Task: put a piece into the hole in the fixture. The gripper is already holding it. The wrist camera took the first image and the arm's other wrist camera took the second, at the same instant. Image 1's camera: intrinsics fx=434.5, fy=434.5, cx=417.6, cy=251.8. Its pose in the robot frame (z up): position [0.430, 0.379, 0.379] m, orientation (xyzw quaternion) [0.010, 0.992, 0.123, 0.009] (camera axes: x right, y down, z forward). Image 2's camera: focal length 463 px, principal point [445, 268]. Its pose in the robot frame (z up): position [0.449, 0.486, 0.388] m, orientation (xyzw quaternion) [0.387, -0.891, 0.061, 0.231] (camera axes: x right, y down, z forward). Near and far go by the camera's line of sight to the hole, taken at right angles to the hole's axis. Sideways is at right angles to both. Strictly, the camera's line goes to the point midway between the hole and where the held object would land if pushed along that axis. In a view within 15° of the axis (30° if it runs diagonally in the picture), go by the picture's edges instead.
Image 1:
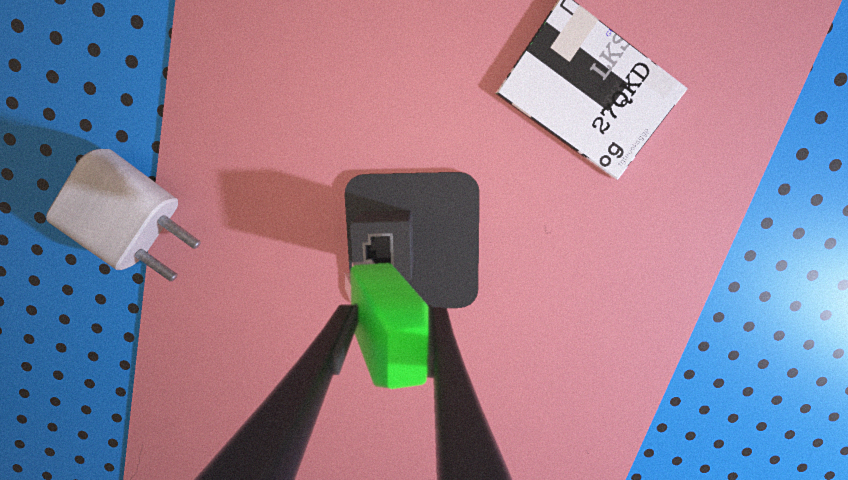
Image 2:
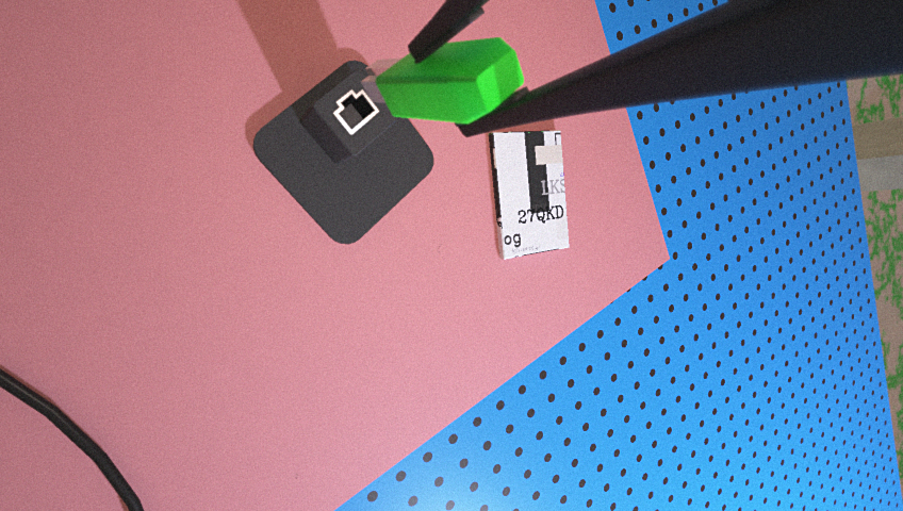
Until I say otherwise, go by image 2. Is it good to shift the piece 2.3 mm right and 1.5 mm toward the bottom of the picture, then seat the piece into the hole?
No. Tilt the piece's rear end 11° left and 14° toward the top of the picture, pivoting on its leading end. Turn it 3° counterclockwise, as seen from its rear end. Then make that move, and slide it straight in.
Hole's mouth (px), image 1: [381, 252]
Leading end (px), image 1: [362, 279]
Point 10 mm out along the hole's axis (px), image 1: [378, 258]
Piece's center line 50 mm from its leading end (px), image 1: [404, 352]
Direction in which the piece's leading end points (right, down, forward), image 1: [-0.29, -0.24, 0.93]
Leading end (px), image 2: [380, 81]
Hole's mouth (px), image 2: [356, 111]
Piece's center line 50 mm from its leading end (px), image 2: [493, 80]
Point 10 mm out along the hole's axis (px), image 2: [365, 105]
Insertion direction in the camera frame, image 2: [-0.46, -0.07, 0.89]
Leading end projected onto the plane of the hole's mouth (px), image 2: [350, 106]
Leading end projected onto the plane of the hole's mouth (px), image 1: [374, 253]

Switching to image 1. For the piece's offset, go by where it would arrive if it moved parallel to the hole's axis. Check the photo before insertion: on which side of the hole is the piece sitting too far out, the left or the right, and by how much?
The left, 2.1 mm

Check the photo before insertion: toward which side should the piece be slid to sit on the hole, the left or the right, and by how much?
The right, 2.1 mm
